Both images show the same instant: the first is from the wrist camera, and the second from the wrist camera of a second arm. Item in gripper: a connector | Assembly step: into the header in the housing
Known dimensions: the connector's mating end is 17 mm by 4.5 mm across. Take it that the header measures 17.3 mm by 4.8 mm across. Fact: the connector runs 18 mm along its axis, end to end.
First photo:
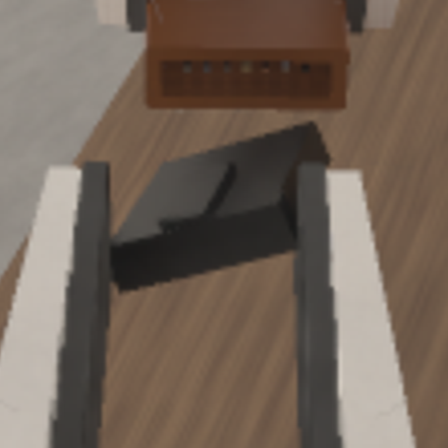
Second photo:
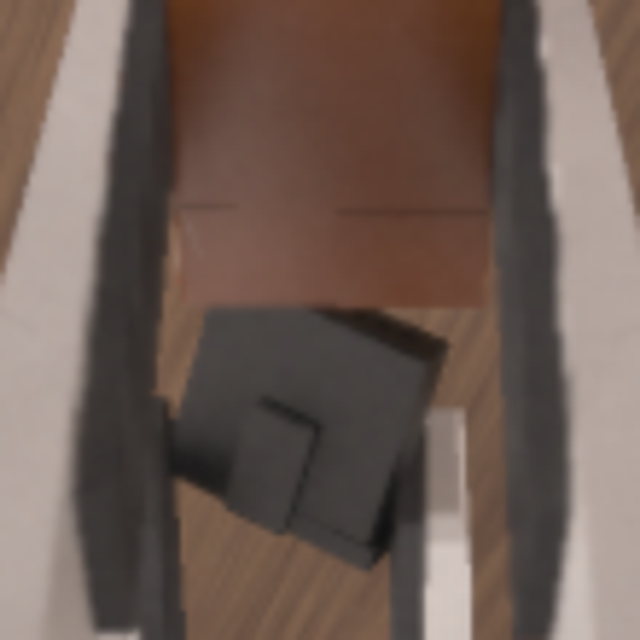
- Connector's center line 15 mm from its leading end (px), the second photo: (282, 473)
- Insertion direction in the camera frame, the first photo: [0.02, -0.60, 0.80]
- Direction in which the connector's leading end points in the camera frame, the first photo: [0.27, -0.38, 0.89]
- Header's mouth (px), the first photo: (246, 79)

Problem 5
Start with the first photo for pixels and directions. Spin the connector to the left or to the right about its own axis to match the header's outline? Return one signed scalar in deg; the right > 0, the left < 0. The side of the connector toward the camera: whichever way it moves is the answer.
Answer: 26.5

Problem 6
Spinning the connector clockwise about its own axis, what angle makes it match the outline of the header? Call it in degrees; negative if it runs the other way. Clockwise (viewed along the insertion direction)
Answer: 26.5
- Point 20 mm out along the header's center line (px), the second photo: (332, 475)
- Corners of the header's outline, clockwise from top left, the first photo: (160, 59), (333, 62), (330, 98), (161, 96)
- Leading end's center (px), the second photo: (335, 302)

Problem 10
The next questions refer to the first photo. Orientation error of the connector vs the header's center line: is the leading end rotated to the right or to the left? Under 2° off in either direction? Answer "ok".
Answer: Right

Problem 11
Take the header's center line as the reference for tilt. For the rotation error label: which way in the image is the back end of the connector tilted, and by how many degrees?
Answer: Left, 14.5°
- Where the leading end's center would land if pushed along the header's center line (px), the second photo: (335, 226)
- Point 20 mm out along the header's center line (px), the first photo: (246, 215)

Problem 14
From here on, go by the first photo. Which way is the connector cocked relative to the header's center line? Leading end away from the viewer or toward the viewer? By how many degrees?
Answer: Away, 14.1°

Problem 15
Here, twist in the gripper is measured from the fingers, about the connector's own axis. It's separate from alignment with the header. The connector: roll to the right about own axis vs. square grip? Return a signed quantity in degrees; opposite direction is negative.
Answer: -24.7
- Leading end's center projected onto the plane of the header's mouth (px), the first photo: (246, 114)
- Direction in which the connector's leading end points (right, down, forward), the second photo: [0.26, -0.93, -0.25]

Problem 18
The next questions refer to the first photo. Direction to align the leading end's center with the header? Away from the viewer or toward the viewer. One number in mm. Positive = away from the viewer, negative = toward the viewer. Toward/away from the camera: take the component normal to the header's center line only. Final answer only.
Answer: -5

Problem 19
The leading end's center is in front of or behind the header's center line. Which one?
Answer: Behind
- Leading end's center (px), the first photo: (246, 159)
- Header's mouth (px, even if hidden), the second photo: (333, 268)
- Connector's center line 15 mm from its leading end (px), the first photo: (205, 233)
